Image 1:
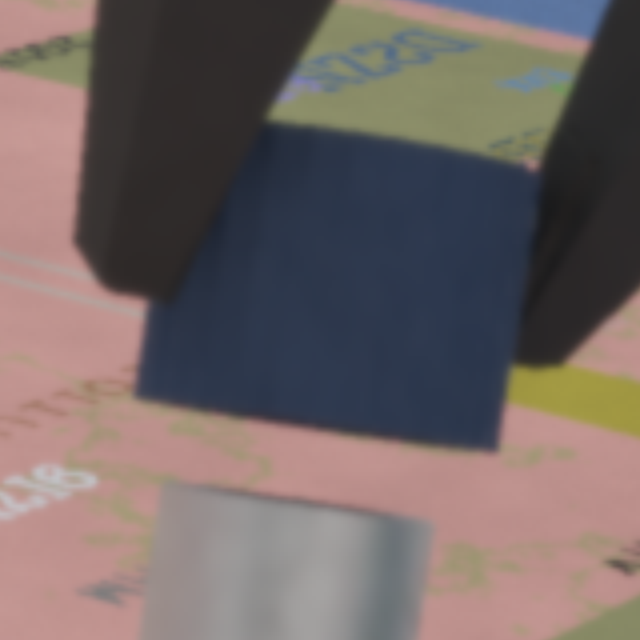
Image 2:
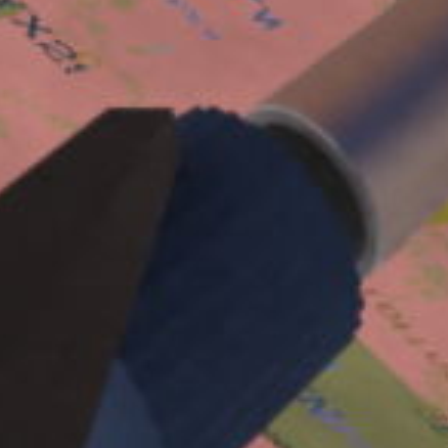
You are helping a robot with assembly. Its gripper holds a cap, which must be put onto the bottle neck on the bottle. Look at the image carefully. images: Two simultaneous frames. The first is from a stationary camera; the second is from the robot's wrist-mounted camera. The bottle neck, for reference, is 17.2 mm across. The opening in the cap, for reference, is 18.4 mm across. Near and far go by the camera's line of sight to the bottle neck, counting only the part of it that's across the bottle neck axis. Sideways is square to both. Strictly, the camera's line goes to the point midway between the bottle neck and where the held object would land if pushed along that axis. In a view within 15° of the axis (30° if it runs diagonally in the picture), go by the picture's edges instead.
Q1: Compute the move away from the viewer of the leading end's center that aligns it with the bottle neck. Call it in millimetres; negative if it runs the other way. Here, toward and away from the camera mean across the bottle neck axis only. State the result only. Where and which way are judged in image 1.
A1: 0

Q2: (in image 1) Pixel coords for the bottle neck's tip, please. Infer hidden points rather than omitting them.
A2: (299, 500)

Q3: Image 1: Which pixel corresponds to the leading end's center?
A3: (315, 426)

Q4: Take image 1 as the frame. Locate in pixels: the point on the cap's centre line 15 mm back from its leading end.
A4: (351, 185)

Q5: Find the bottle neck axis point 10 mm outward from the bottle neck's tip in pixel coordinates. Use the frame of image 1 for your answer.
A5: (323, 339)

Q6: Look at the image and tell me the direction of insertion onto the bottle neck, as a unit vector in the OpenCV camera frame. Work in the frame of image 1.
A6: [-0.15, 0.99, 0.05]

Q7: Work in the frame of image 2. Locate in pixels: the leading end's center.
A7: (261, 229)

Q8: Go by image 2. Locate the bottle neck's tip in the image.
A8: (305, 196)

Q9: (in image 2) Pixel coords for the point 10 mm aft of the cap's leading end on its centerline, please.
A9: (156, 317)

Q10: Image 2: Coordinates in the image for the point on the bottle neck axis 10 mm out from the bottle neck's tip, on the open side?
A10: (208, 278)

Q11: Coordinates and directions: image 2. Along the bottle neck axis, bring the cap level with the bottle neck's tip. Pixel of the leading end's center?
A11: (304, 193)

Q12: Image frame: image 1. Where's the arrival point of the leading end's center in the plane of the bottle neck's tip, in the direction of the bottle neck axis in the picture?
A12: (303, 501)
